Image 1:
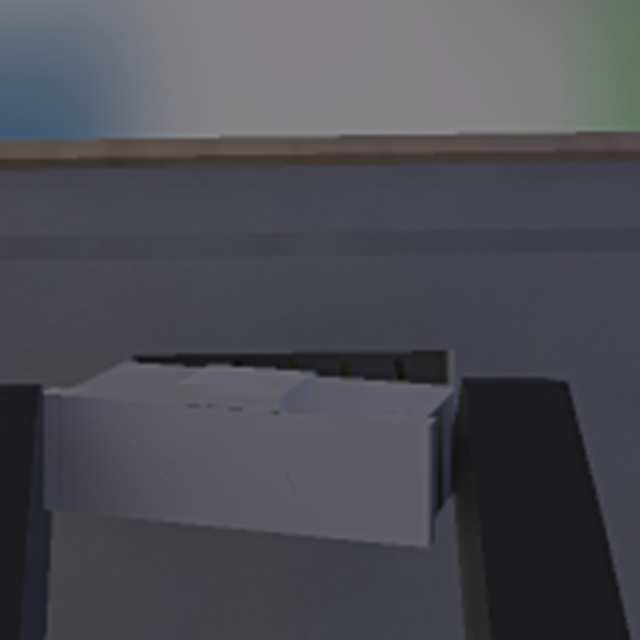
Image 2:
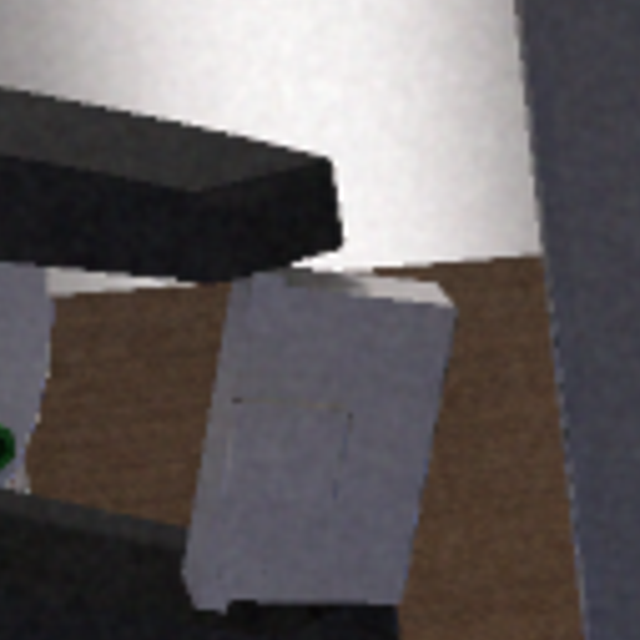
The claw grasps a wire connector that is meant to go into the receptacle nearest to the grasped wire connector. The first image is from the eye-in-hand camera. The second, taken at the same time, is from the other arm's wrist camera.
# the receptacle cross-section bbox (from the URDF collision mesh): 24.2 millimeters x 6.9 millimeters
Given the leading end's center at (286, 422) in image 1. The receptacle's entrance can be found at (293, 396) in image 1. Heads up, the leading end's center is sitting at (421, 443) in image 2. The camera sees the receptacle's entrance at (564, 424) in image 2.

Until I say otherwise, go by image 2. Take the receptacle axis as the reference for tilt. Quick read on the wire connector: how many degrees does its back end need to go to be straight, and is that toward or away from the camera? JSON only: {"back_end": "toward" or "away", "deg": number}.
{"back_end": "away", "deg": 18}
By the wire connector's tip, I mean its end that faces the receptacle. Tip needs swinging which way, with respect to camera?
Toward the camera.
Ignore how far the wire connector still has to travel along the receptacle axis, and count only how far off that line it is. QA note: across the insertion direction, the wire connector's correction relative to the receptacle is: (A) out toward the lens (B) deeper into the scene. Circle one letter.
B
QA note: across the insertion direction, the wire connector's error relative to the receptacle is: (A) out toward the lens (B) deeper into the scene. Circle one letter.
A
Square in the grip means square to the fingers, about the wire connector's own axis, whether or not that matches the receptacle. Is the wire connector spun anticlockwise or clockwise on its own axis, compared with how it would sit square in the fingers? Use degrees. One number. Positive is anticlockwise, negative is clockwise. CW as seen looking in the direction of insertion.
-2
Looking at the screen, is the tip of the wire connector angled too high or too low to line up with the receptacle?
Too low
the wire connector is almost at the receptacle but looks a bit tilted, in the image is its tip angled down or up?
its tip is angled down.
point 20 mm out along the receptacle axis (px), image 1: (302, 530)
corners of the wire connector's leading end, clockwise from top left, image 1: (126, 361), (457, 385), (456, 487), (124, 457)
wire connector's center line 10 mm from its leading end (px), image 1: (246, 453)
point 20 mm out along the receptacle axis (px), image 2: (291, 454)
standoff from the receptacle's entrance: 10.6 mm
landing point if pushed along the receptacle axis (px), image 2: (565, 427)
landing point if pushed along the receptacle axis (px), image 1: (283, 359)
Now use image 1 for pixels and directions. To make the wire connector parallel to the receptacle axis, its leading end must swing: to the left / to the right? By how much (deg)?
16 degrees left
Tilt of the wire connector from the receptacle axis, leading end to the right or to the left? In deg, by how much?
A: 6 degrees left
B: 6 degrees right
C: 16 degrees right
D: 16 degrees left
C
